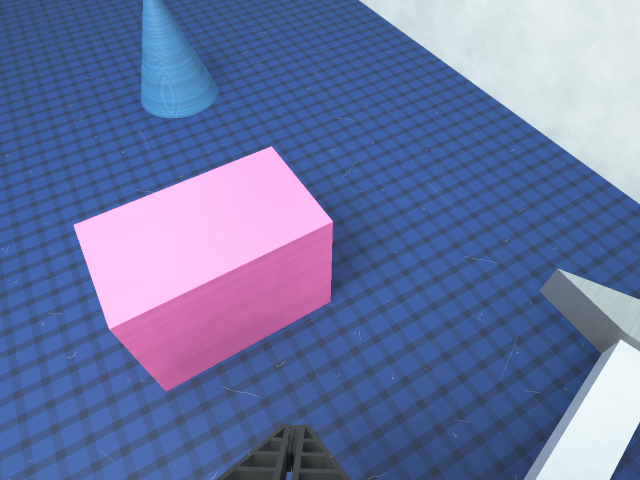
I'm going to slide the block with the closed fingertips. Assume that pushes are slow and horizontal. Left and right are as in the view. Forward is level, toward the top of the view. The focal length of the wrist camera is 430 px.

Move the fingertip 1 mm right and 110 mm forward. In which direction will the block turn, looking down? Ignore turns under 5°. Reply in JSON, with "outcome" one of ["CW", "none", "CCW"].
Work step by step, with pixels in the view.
The push goes from (295, 433) to (305, 193).
In the view, it goes mostly up.
The center of mass is at (219, 268). Projected to the push's height, it's at (206, 232).
The push's line passes right of the center of mass.
Pushing up, right of the center of mass, turns it counterclockwise.
Answer: {"outcome": "CCW"}

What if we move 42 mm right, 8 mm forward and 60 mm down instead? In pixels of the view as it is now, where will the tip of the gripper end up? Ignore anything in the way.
(393, 445)

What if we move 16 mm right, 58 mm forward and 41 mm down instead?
(336, 328)

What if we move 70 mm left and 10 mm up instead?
(75, 425)
